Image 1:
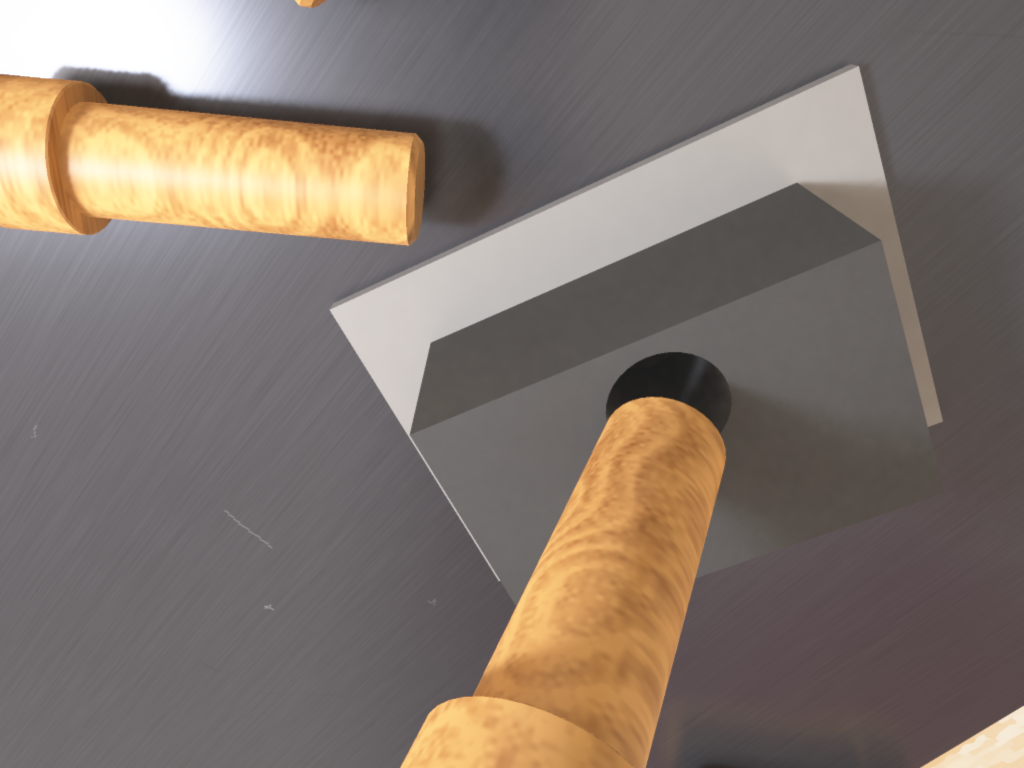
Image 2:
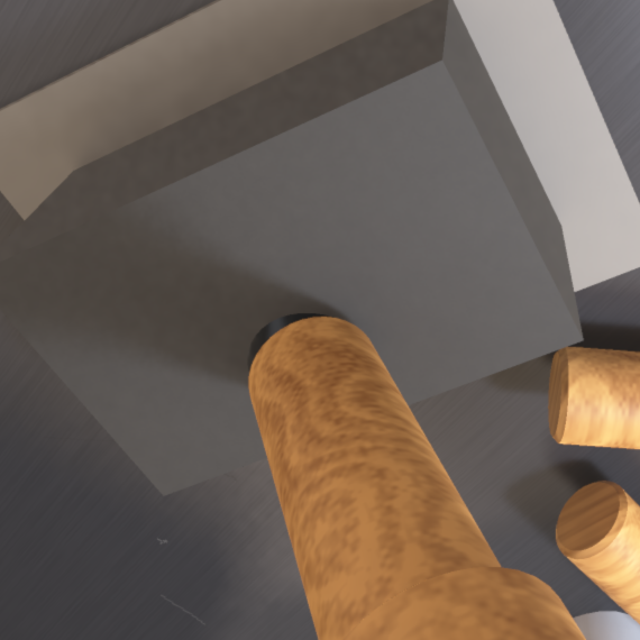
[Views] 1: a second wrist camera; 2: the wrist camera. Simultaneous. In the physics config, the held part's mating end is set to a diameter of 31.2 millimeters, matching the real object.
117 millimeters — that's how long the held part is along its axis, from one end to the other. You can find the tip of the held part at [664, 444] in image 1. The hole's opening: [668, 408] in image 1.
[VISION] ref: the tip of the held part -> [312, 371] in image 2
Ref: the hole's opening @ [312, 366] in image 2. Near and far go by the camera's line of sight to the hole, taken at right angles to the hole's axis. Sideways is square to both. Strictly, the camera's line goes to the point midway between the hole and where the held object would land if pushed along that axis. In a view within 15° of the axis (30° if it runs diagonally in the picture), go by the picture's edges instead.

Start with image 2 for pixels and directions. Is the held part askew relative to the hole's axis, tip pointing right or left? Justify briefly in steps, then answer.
Tip at [312, 371]
50 mm back along its center line: [367, 499]
If it were straight, that would be at [269, 536]
The difference has a component of 85.2 px right
At about 5.23 px/mm, that's 85.2 / 5.23 = 16.3 mm
Its tail end leans asin(16.3 / 50) = 19° that way, so its tip points left
Answer: Left
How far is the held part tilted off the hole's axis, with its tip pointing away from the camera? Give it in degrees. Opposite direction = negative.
13
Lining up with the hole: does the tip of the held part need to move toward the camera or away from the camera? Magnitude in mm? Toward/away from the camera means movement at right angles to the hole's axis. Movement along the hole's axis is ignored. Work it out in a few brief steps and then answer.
Image 2: tip at [312, 371], hole at [312, 366]
Image 1: tip at [664, 444], hole at [668, 408]
Let g be the gap along the axis, d the offset away from image 2's camera, and s the offset to the right in image 2
s ≈ 0.4 mm
In image 2 it looks 1.1 mm out along the axis: 0.64 g + 0.77 d = 1.1
In image 1 it looks 8.2 mm out along the axis: 0.52 g - 0.66 d - 0.54 s = 8.2
Solving: g = 8.8 mm, d = -5.9 mm
Answer: Away, 5.9 mm
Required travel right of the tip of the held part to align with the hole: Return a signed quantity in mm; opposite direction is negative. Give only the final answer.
-0.4
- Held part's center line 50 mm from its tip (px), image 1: [611, 586]
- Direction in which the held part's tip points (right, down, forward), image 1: [0.37, -0.53, 0.76]
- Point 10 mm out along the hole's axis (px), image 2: [305, 392]
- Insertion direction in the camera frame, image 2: [0.00, -0.47, 0.89]
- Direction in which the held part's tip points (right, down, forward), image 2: [-0.37, -0.33, 0.87]
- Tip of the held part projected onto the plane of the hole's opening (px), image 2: [318, 349]
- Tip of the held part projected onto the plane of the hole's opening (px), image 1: [658, 426]
